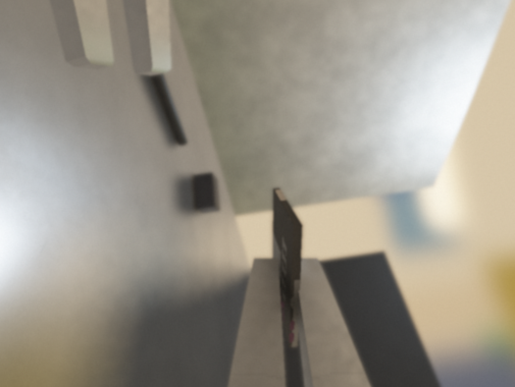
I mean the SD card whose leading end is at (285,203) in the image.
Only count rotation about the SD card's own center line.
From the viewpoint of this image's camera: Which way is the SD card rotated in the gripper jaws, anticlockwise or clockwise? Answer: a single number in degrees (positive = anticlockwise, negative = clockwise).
9
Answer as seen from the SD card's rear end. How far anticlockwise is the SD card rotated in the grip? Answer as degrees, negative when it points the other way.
-9
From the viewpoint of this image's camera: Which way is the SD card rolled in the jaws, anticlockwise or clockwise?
anticlockwise
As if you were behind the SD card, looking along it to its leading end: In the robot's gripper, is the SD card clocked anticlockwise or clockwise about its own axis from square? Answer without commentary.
clockwise
